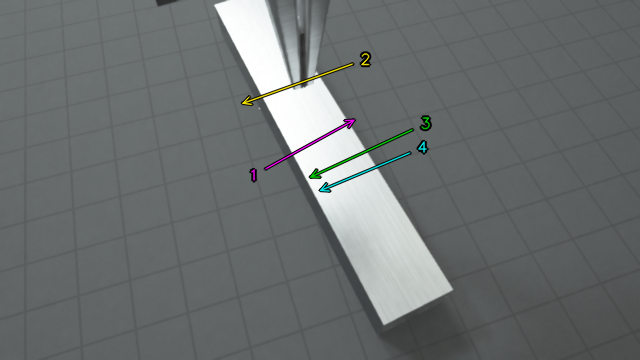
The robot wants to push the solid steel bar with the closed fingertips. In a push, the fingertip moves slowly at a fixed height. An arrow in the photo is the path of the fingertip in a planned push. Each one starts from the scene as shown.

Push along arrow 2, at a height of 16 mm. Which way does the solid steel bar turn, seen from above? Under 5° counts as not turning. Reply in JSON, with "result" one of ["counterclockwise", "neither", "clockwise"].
{"result": "counterclockwise"}

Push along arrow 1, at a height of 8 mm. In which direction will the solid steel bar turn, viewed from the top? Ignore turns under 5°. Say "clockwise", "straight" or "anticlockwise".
anticlockwise
